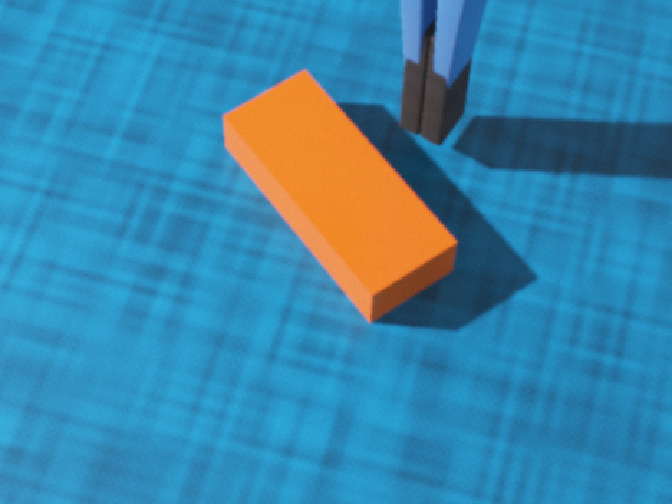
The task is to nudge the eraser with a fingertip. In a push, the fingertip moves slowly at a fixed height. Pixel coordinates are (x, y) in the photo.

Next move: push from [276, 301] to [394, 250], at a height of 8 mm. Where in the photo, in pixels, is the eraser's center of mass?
[336, 192]

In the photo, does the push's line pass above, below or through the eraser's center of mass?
Below it

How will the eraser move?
It slides, and turns counterclockwise by about 30° (seen from above).
